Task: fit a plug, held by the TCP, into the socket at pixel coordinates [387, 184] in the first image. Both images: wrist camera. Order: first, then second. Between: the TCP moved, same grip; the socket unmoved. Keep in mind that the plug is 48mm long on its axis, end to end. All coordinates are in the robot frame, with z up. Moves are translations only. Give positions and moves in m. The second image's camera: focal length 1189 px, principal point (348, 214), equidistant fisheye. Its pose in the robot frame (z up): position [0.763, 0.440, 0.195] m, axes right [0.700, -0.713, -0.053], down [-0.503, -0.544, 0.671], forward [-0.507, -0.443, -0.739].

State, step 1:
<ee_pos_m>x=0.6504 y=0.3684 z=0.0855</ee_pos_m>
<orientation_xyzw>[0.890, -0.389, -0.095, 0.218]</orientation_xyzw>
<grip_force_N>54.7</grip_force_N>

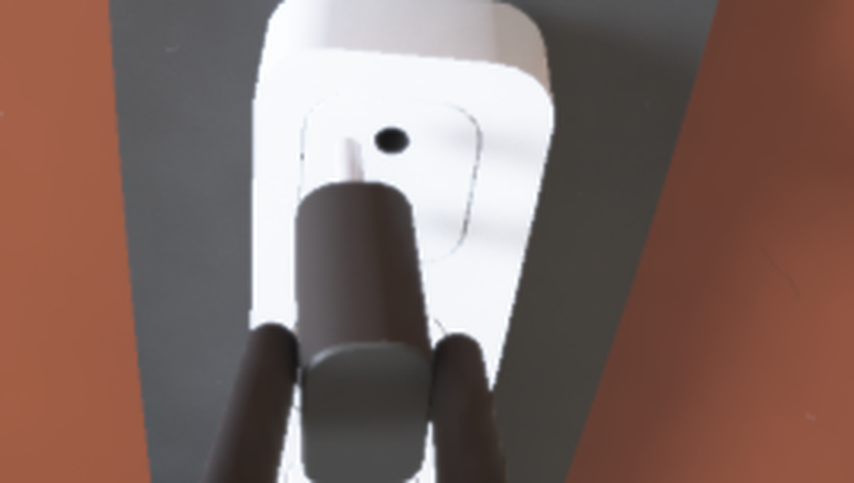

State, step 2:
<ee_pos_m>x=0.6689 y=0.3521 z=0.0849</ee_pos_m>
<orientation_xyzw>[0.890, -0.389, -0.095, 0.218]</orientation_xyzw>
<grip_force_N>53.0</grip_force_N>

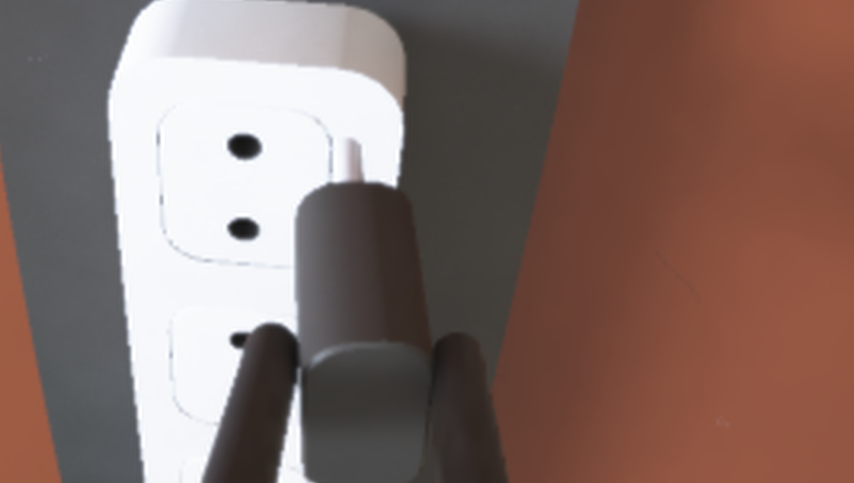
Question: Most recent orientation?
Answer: [0.890, -0.389, -0.095, 0.218]

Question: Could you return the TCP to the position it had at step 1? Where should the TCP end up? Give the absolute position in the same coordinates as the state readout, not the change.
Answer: x=0.6504 y=0.3684 z=0.0855

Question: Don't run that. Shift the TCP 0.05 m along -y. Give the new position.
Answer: x=0.6689 y=0.3021 z=0.0849
